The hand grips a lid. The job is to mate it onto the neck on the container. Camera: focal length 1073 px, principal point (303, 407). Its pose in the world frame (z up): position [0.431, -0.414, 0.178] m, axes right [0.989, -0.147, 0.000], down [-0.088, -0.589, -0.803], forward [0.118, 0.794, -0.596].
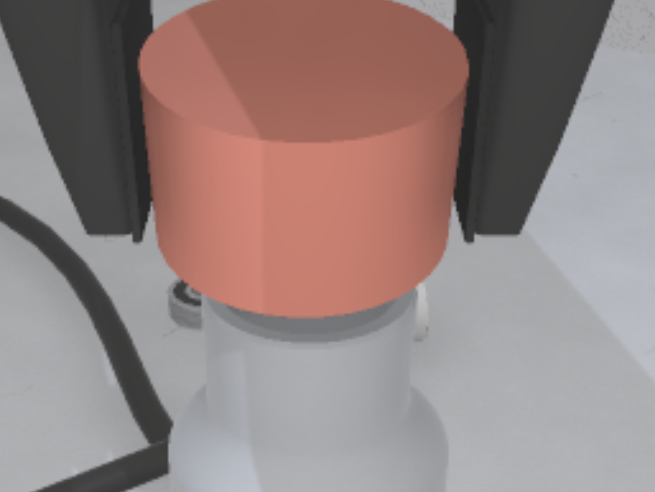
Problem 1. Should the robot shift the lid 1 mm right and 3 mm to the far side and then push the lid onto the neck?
No. Swing the lid's back end 8° to the far side, pivoting on its bottom. Then make that move, and guide it straight on.
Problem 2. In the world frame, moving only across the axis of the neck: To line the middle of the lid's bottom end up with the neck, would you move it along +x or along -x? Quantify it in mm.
1 mm +x
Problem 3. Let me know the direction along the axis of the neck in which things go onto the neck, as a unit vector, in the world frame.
[0.00, 0.00, -1.00]
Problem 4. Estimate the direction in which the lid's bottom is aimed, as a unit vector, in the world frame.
[0.01, 0.14, -0.99]
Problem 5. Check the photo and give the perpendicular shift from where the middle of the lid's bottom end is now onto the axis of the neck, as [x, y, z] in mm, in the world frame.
[1.2, 3.3, 0.0]
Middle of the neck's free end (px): (309, 286)
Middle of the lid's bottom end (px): (302, 227)
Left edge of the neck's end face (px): (205, 286)
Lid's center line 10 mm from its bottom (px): (303, 128)
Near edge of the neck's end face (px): (309, 343)
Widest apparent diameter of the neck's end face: 208 px
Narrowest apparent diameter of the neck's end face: 105 px
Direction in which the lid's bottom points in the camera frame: [-0.01, 0.71, 0.70]
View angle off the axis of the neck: 60°
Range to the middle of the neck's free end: 10.6 cm
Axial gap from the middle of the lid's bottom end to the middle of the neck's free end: 8 mm
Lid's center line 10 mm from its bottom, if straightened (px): (302, 121)
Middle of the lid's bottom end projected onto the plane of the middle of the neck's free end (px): (302, 304)
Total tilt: 8°
